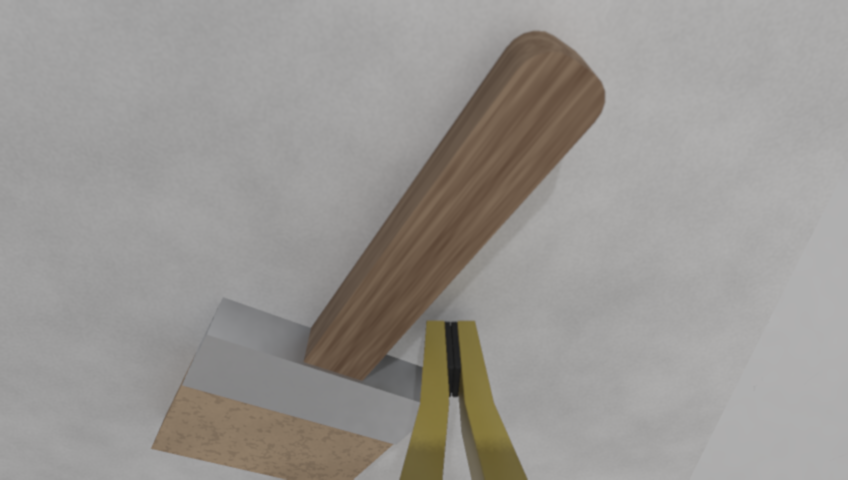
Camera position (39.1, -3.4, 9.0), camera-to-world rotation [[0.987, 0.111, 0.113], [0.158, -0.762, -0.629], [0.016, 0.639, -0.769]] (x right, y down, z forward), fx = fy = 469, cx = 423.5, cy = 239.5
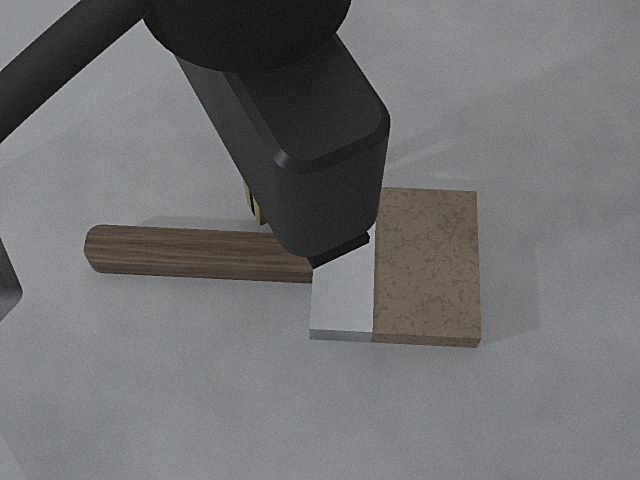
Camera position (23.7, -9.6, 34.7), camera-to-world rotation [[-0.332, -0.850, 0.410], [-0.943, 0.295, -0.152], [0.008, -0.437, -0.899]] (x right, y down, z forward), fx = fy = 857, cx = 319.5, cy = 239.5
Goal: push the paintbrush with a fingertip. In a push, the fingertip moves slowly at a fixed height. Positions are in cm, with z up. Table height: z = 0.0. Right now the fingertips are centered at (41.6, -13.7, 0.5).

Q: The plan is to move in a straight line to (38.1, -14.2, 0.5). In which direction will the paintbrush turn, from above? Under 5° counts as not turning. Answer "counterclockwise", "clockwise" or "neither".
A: counterclockwise

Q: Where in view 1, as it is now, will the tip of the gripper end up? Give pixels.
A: (323, 337)

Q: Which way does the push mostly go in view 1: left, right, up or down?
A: left
